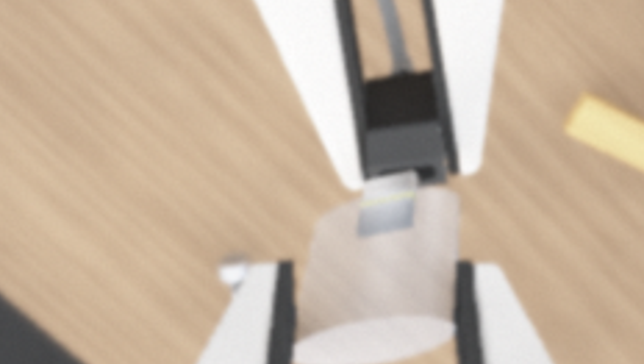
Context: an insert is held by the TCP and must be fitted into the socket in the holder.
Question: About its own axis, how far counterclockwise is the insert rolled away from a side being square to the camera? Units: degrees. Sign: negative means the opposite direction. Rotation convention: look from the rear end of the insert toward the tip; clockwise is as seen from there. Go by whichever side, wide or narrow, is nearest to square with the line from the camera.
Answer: 25
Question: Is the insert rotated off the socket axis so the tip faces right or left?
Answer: Right
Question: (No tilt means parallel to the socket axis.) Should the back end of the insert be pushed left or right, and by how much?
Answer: Right, 5°
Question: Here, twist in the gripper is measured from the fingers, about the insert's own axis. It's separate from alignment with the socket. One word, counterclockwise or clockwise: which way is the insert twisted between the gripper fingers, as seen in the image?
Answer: counterclockwise
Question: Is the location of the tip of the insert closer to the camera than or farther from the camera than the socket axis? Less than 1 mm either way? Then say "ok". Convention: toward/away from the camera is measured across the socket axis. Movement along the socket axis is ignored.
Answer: Closer
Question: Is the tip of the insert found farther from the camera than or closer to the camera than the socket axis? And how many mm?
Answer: 4.6 mm closer
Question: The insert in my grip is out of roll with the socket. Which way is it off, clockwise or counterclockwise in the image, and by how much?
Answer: Counterclockwise, by 10°.
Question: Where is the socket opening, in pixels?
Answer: (407, 175)
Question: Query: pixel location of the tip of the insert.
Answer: (390, 180)
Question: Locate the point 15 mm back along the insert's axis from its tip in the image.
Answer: (381, 256)
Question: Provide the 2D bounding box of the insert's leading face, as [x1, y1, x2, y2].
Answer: [364, 170, 417, 189]
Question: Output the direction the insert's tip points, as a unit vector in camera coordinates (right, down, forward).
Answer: [0.10, -0.49, 0.87]
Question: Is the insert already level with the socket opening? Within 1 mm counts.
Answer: No
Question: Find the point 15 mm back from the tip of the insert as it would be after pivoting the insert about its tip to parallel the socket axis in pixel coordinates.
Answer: (392, 257)
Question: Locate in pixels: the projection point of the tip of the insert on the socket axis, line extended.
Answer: (408, 205)
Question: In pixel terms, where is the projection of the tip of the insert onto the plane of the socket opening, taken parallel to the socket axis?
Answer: (390, 150)
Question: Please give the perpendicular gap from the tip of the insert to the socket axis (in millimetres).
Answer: 5.1
